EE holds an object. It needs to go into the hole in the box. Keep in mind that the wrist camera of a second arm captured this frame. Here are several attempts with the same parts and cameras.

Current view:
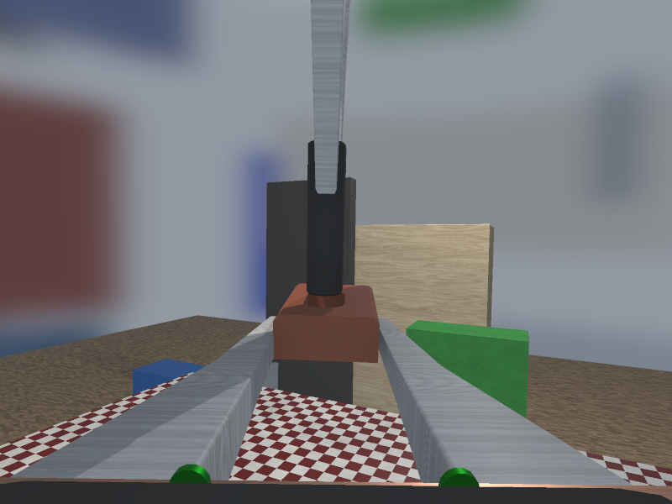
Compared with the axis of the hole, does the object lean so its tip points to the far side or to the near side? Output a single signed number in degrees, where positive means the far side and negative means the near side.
0
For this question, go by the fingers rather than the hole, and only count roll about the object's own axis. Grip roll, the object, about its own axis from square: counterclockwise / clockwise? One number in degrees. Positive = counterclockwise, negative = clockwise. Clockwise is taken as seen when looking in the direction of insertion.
0
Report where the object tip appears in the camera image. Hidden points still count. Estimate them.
(325, 289)

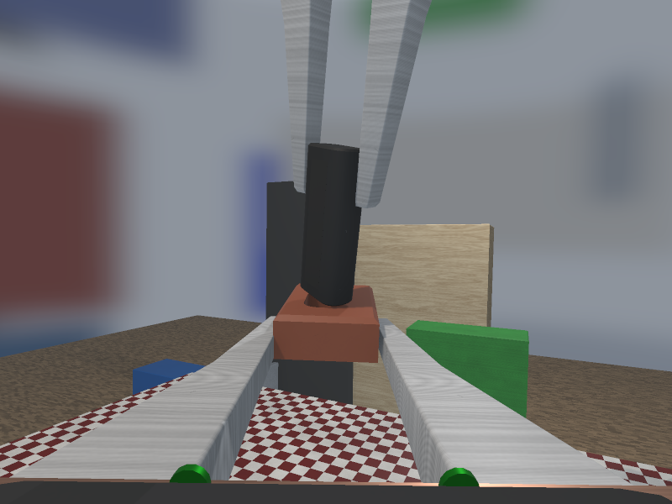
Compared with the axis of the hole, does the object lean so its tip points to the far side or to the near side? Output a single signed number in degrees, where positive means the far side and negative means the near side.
11
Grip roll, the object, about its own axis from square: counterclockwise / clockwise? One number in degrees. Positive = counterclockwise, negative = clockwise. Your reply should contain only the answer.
-15
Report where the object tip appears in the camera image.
(325, 293)

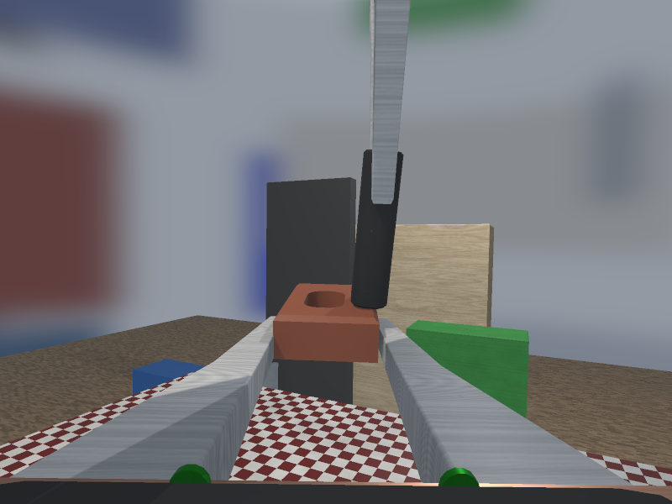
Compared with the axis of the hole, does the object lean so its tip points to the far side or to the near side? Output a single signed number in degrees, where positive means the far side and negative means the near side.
4
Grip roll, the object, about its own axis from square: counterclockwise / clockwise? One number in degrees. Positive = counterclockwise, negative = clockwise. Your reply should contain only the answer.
0
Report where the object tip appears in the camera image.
(368, 298)

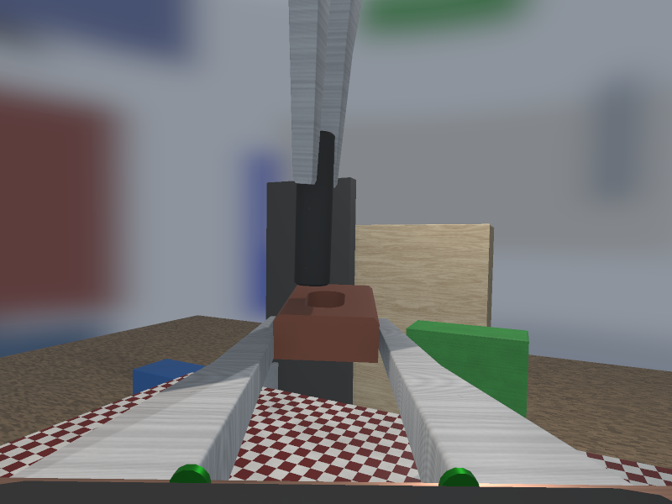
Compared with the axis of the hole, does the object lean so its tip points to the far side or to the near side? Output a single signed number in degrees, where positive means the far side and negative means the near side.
-2
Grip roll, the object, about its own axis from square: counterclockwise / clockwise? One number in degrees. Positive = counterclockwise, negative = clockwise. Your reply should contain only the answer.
16
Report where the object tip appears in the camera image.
(312, 281)

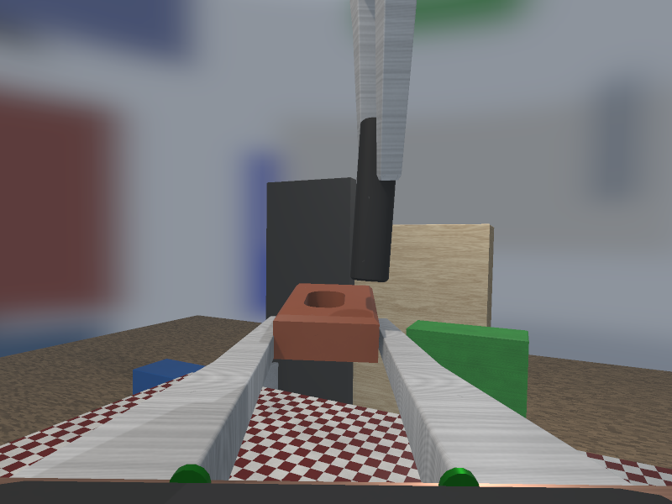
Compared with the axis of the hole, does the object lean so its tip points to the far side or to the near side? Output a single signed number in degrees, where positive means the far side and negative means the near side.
-7
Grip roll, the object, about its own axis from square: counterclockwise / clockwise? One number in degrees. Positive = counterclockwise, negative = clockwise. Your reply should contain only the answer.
-16
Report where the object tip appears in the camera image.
(369, 279)

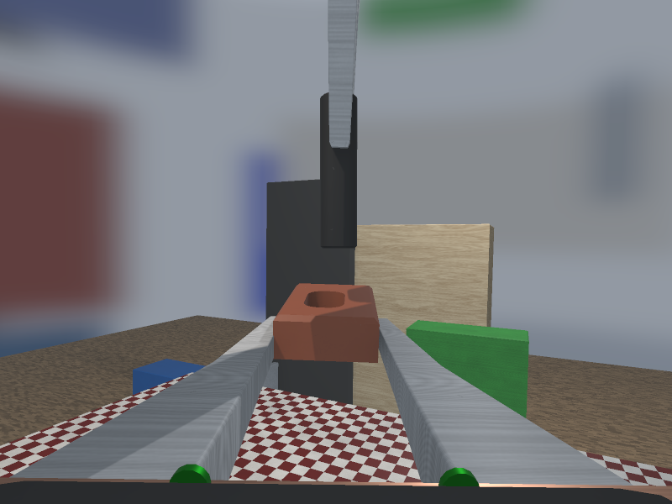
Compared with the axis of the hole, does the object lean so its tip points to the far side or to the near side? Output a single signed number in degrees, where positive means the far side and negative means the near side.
-7
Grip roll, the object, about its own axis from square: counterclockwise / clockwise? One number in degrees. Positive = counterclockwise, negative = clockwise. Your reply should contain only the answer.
0
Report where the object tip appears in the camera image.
(339, 248)

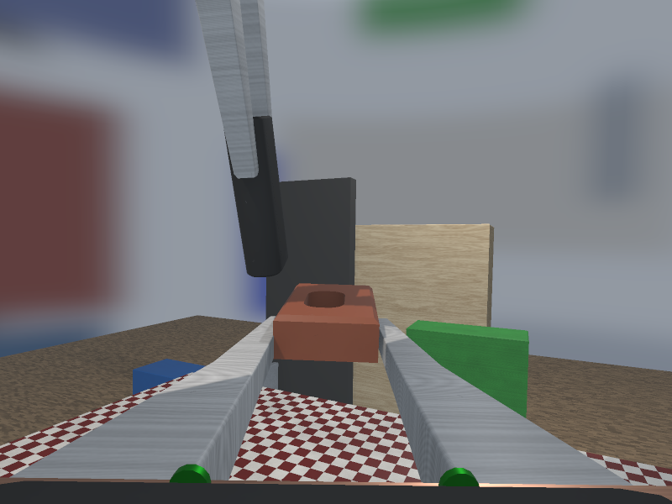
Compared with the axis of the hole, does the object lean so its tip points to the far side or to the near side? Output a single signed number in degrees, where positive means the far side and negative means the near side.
11
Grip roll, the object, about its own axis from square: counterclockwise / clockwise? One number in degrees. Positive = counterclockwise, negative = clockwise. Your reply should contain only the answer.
-1
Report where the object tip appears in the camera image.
(268, 265)

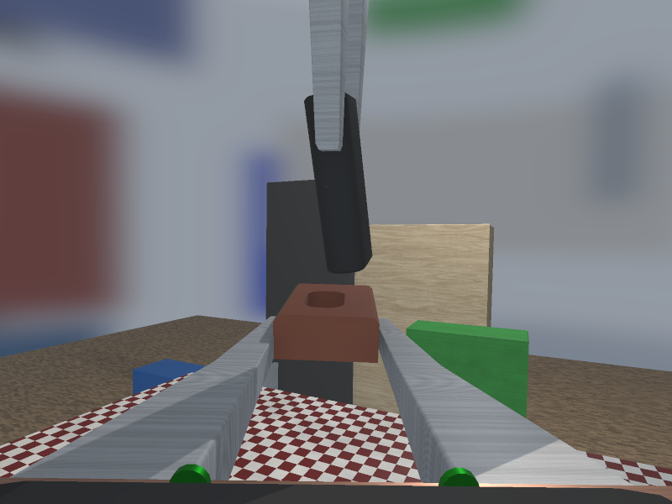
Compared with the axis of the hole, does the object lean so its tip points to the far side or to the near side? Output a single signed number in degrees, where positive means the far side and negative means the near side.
5
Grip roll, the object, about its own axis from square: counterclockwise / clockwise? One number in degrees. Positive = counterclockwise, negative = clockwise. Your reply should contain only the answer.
-3
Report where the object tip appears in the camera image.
(350, 264)
